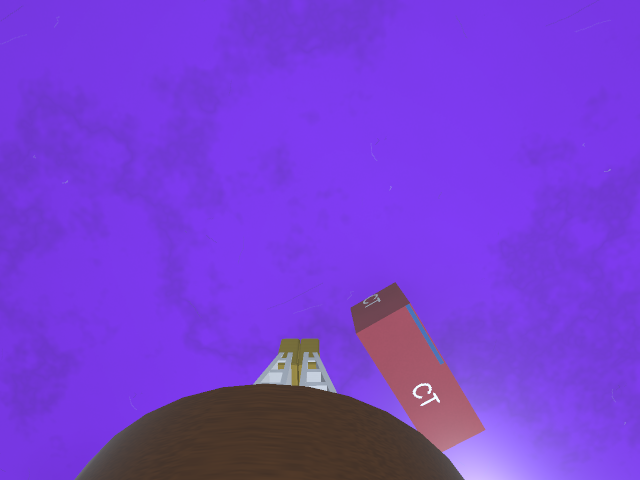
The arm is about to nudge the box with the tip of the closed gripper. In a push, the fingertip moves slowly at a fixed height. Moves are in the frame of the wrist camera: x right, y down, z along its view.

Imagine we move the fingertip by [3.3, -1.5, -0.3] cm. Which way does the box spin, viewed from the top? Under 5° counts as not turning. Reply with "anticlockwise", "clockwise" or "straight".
clockwise

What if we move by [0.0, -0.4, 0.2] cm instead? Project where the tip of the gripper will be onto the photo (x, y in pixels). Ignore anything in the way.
[301, 344]

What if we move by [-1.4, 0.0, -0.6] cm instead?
[266, 359]
